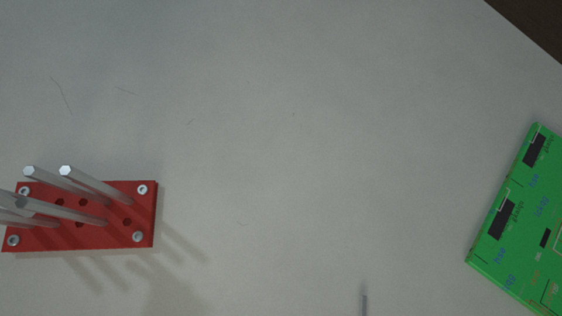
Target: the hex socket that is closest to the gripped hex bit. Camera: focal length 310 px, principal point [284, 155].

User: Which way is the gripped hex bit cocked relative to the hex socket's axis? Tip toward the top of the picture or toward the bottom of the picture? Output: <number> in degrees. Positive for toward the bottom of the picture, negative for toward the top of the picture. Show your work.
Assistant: Tip at [30, 212]
10 mm back along its center line: [13, 204]
If it were straight, that would be at [12, 209]
The difference has a component of 4.7 px toward the top of the picture
At about 2.97 px/mm, that's 4.7 / 2.97 = 1.6 mm
Its tail end leans asin(1.6 / 10) = 9° that way, so its tip points toward the bottom of the picture
Answer: +9
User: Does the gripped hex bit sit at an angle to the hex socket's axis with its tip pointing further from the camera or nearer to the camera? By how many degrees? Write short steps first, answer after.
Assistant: Tip at [30, 212]
10 mm back along its center line: [13, 204]
If it were straight, that would be at [12, 209]
The difference has a component of 1.0 px further from the camera
At about 2.81 px/mm, that's 1.0 / 2.81 = 0.4 mm
Its tail end leans asin(0.4 / 10) = 2° that way, so its tip points nearer to the camera
Answer: nearer, 2 deg
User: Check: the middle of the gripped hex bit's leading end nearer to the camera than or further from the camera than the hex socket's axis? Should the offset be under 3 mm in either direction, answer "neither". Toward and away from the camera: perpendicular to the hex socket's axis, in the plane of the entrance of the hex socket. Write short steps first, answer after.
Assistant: Tip at [30, 212], hex socket at [79, 223]
Gap along the axis ≈ 38.3 mm
Pushed straight in, it lands at [79, 223]
Its miss has a component of 0.0 px further from the camera
Scale that way ≈ 1.99 px/mm
Offset = 0.0 / 1.99 = 0.0 mm
Answer: neither
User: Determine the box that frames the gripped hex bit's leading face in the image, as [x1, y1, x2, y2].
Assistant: [24, 208, 36, 217]
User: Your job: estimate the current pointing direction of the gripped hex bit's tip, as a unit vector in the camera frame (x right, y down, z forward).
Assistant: [-0.10, 0.46, 0.88]
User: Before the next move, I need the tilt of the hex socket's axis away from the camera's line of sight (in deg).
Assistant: 27 deg
